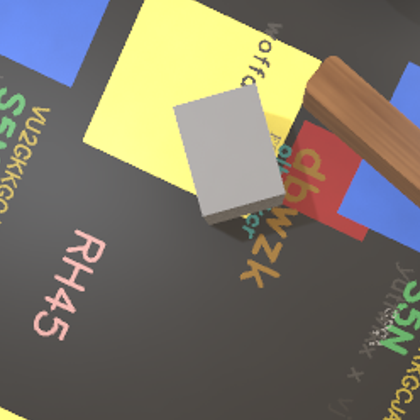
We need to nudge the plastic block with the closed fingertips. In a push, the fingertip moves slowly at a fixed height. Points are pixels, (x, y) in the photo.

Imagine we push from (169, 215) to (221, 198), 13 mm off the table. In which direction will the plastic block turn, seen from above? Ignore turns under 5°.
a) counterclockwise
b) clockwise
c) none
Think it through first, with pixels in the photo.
In the photo, it goes mostly right.
The center of mass is at (230, 159).
The push's line passes below the center of mass.
Pushing right, below the center of mass, turns it counterclockwise.
Answer: a
